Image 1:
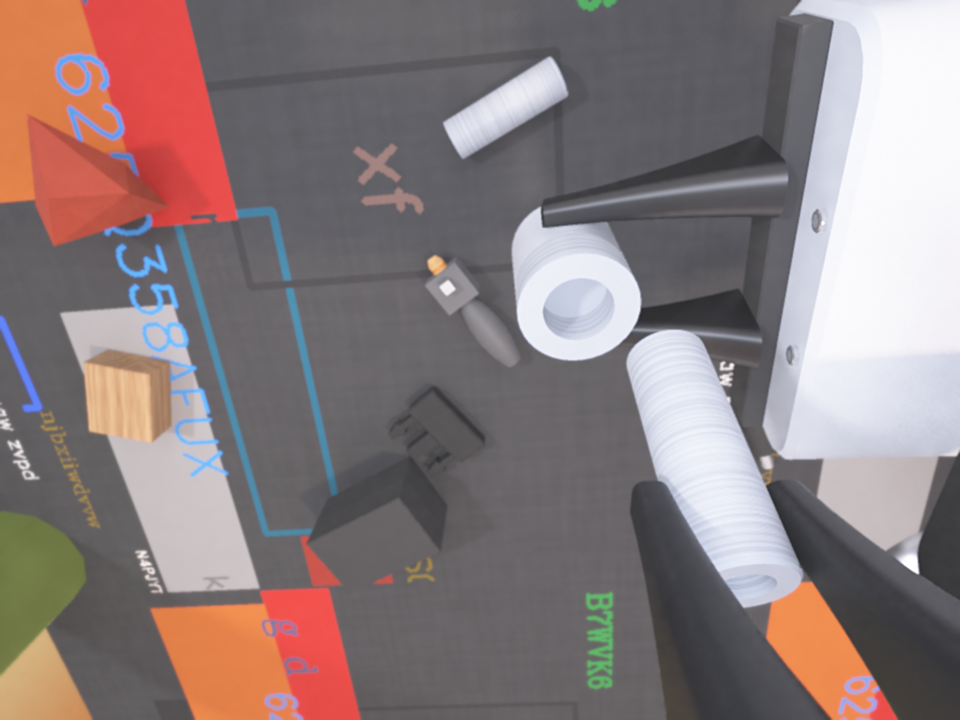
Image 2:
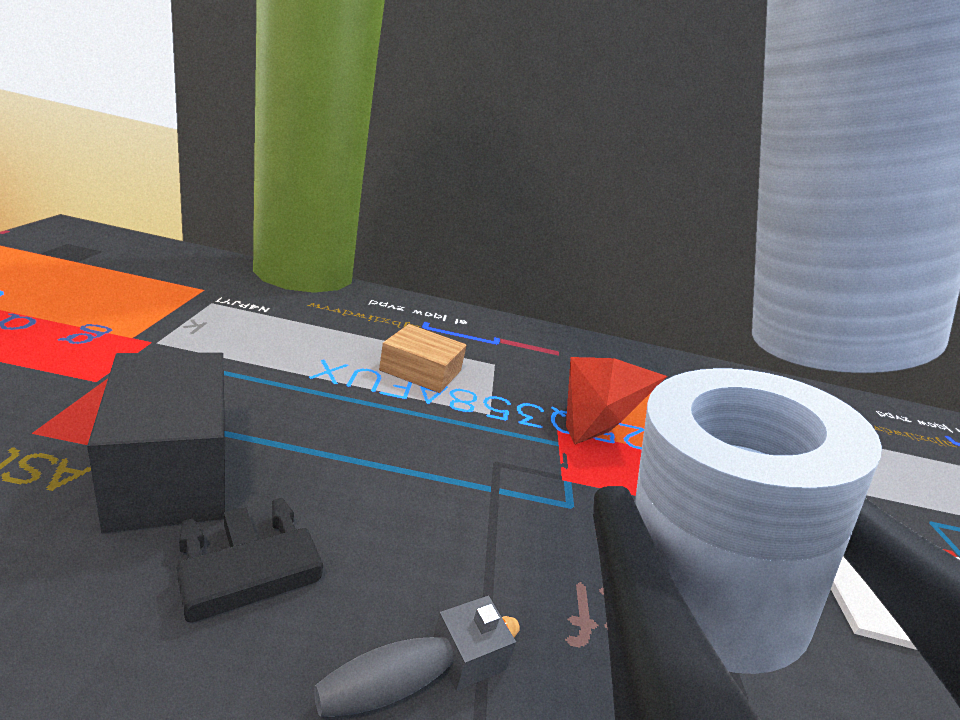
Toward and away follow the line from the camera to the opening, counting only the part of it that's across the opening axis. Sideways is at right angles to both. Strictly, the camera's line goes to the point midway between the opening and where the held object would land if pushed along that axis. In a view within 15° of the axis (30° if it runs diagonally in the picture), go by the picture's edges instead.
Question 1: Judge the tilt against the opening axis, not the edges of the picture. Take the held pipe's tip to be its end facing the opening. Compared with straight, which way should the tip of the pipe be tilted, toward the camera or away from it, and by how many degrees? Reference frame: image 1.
Away from the camera, 8°

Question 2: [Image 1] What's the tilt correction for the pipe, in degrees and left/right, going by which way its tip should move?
3° left

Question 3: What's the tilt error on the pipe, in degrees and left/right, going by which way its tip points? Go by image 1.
3° right

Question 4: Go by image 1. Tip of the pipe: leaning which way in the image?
Right

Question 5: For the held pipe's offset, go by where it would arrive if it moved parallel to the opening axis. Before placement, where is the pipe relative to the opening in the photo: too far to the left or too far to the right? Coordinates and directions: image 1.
It's too far to the right.

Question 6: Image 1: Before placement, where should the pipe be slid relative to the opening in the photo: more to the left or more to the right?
It should be slid more to the left.

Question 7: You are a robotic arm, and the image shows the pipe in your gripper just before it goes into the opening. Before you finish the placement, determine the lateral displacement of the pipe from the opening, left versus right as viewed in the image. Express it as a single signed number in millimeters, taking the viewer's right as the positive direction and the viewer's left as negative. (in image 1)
+14.1 mm
